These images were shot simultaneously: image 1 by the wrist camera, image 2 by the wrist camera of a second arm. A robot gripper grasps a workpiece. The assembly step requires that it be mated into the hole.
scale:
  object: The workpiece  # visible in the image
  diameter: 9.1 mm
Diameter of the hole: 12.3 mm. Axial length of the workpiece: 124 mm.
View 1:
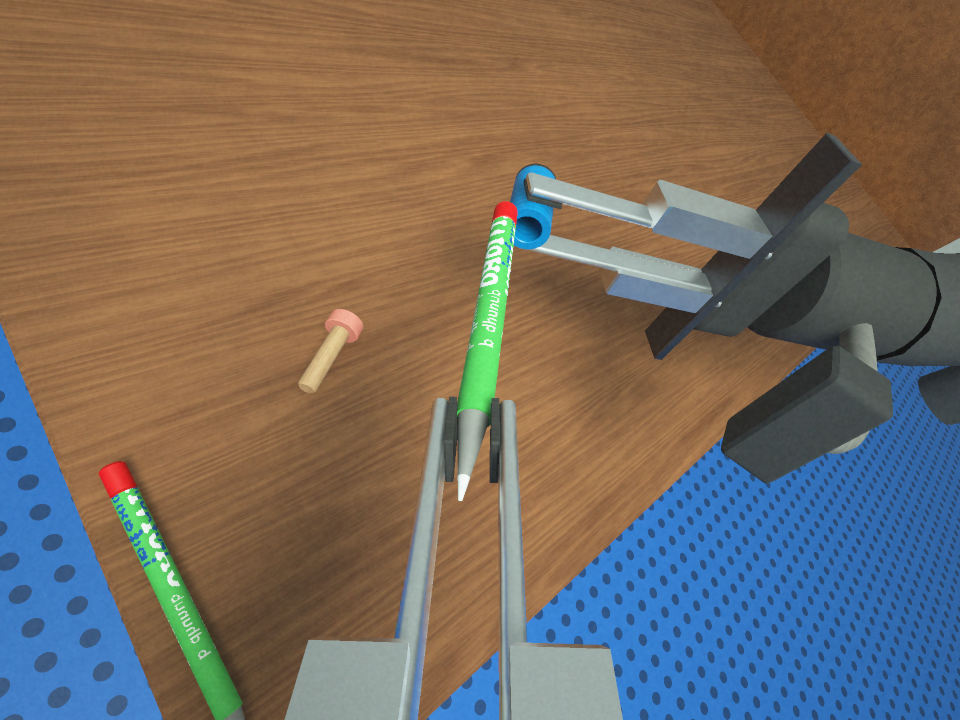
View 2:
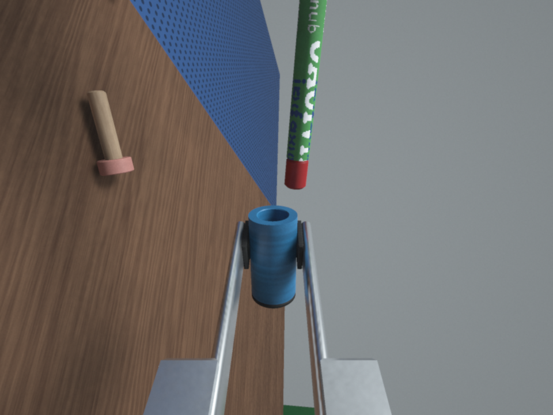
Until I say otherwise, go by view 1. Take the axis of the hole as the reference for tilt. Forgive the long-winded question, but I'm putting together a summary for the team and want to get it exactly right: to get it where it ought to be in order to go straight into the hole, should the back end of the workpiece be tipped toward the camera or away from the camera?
Away

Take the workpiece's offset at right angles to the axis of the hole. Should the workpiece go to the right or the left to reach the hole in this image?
The right

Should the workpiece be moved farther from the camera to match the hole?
Yes

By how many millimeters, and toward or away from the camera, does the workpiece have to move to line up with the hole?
11 mm away from the camera.

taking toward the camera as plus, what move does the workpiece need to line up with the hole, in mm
-11 mm

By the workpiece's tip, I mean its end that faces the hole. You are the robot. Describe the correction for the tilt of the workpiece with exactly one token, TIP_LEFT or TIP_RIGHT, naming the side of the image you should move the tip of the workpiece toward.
TIP_RIGHT

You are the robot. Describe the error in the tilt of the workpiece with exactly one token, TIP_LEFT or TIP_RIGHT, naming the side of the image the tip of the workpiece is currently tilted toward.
TIP_LEFT

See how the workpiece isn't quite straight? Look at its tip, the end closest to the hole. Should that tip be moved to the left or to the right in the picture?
Right
